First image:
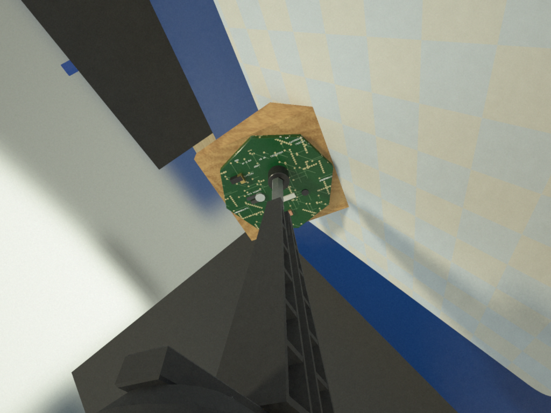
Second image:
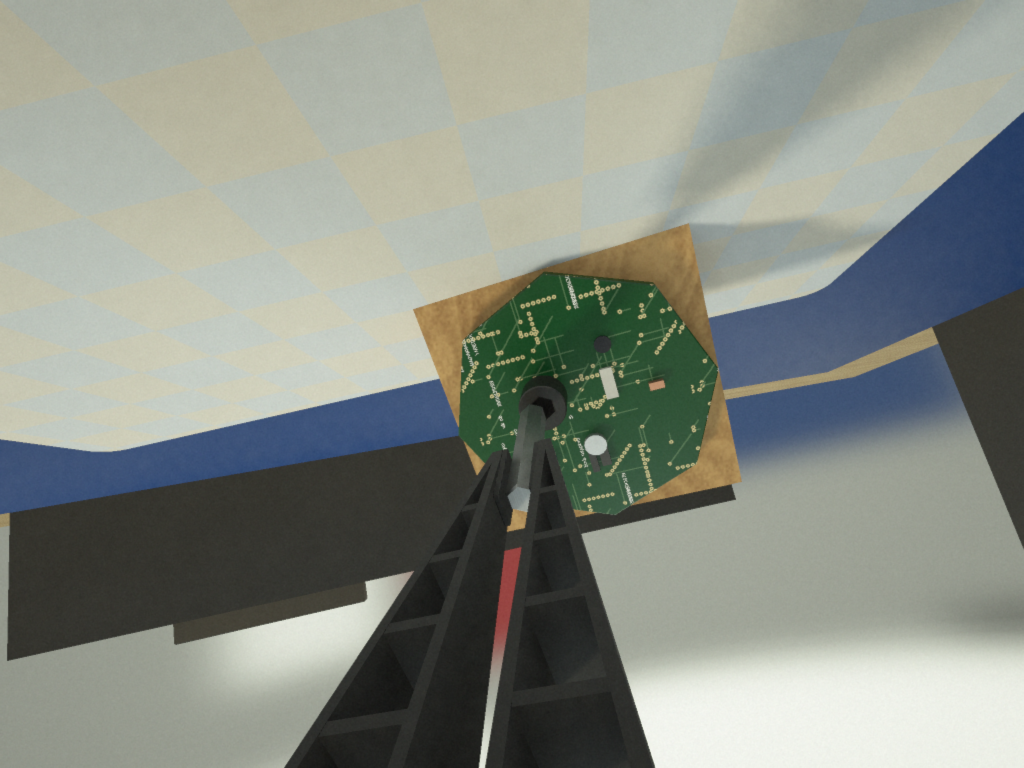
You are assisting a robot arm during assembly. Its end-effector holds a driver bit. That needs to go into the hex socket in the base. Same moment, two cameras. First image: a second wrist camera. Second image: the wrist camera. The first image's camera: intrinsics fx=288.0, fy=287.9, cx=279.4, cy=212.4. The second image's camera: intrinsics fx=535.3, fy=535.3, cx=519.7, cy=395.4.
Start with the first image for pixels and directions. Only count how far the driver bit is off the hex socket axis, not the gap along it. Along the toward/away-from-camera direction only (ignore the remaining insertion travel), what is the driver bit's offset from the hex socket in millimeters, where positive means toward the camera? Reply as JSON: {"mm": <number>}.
{"mm": 2.7}
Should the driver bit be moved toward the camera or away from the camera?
away from the camera
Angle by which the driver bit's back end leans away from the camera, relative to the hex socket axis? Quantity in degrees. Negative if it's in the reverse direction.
1.4
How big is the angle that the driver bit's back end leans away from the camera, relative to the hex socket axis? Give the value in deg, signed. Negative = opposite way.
1.4
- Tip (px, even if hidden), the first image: x=277, y=181
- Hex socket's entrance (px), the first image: x=278, y=182
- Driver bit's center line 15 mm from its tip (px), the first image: x=277, y=193
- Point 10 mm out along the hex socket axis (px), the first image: x=279, y=189
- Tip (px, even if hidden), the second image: x=533, y=414
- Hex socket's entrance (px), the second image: x=542, y=409
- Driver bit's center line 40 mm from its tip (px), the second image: x=524, y=478
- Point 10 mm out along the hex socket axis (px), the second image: x=540, y=421
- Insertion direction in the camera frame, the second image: [0.10, -0.36, 0.93]
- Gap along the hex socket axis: 3.3 mm
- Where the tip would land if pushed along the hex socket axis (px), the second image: x=534, y=410
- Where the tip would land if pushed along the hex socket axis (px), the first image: x=277, y=179
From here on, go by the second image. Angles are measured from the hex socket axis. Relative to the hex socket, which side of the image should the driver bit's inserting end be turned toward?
Right
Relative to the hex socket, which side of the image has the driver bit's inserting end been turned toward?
Left
